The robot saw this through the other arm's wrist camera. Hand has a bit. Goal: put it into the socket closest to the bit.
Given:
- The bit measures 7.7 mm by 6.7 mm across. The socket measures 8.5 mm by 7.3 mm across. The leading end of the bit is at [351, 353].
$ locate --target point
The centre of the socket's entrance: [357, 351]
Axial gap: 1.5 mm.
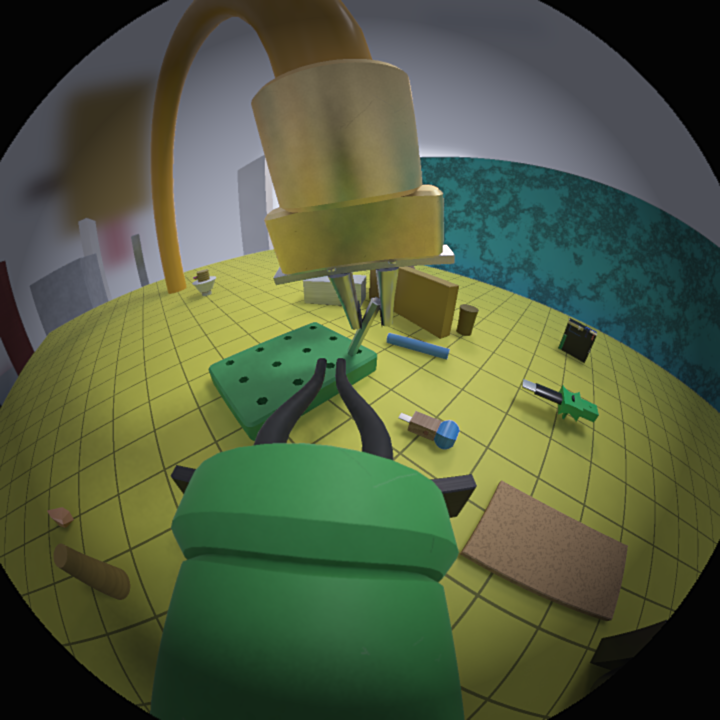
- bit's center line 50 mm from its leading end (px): [373, 308]
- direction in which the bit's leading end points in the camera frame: [-0.30, 0.55, 0.78]
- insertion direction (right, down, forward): [-0.01, 0.83, 0.56]
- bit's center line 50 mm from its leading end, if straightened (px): [351, 293]
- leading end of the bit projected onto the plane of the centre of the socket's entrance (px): [351, 354]
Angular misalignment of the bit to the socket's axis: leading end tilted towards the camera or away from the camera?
away
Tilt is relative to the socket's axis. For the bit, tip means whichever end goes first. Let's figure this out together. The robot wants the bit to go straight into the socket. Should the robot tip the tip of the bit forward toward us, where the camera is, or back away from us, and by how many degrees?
Forward toward us, 20 degrees.
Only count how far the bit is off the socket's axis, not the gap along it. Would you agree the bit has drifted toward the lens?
Yes
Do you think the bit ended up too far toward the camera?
Yes
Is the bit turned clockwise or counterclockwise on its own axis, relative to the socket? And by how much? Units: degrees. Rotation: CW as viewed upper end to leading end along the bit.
Hard to tell from this view: probably between 13° clockwise and 34° counterclockwise. I'd look again from closer, or from another side.
